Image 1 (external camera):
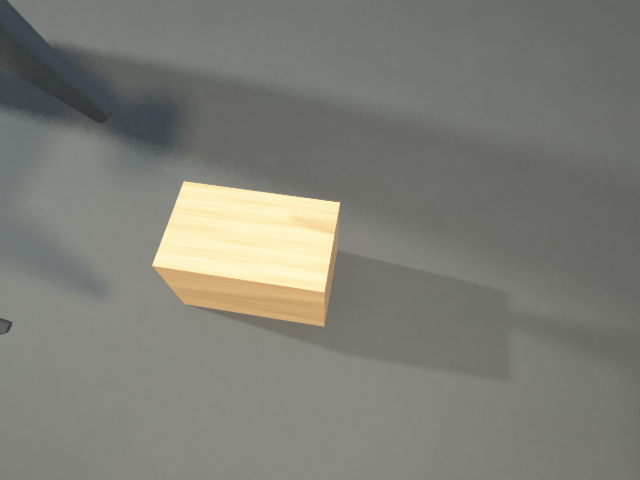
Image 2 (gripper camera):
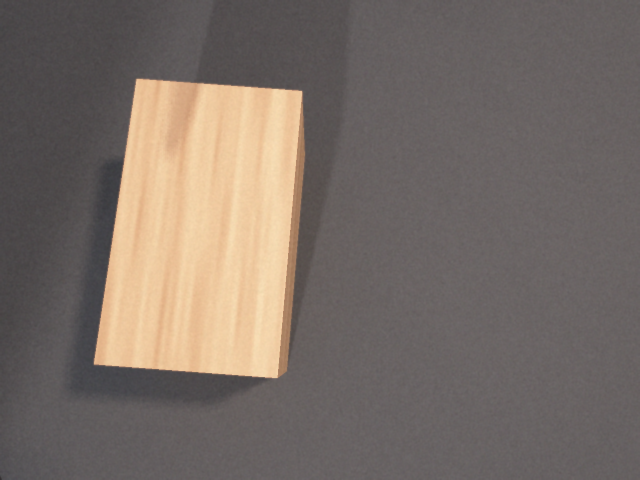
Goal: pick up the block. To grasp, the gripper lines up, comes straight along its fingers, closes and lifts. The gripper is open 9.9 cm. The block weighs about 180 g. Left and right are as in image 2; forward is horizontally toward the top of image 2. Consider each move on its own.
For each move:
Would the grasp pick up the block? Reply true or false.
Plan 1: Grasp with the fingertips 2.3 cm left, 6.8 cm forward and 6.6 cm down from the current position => true
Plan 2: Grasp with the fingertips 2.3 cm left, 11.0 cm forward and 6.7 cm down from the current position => true
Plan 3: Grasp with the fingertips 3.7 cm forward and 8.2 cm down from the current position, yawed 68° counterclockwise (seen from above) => false
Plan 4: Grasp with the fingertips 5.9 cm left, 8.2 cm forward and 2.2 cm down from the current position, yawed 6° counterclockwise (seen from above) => false
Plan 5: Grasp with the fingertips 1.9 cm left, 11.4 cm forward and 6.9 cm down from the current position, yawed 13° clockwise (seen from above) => true
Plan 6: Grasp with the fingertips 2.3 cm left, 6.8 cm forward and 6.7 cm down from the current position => true
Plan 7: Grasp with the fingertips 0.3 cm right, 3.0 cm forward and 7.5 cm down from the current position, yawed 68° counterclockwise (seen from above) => false
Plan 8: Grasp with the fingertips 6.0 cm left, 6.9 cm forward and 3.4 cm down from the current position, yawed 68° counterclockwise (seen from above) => false
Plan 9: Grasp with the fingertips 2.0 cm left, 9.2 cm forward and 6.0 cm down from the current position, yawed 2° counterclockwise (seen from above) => true
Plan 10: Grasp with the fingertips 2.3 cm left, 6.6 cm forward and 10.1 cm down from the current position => true
